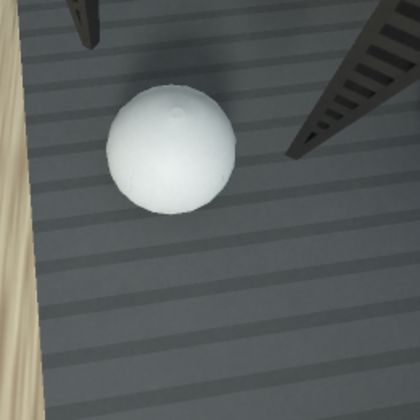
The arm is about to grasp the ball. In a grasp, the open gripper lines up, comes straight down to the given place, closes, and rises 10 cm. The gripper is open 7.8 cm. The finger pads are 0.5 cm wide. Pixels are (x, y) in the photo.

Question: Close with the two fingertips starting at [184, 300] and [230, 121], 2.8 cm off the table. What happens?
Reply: A finger catches its edge, and pushes it aside.
